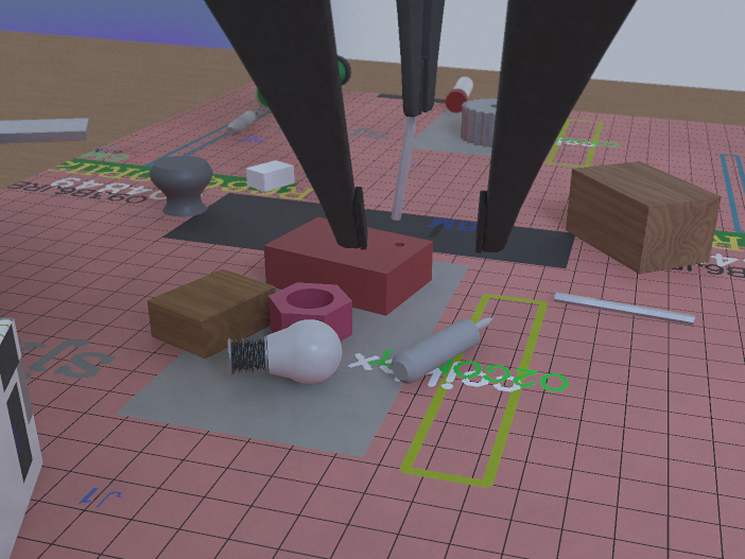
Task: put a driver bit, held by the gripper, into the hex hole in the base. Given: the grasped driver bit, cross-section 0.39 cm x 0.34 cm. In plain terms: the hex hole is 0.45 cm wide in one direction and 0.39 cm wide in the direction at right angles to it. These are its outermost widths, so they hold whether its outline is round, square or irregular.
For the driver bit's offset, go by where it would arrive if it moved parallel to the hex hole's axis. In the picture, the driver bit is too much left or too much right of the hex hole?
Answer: Too much left
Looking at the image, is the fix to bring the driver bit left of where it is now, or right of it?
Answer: The fix is to bring it right.
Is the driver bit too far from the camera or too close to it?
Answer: Too far from the camera, by 4.6 mm.
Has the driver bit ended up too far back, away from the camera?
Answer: Yes
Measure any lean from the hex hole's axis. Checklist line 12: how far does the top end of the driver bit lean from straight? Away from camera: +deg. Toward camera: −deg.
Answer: -5°
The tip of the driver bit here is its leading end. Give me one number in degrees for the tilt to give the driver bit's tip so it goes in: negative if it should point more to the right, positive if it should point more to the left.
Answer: -8°
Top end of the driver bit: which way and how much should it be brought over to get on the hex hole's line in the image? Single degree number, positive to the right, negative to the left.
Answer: -8°
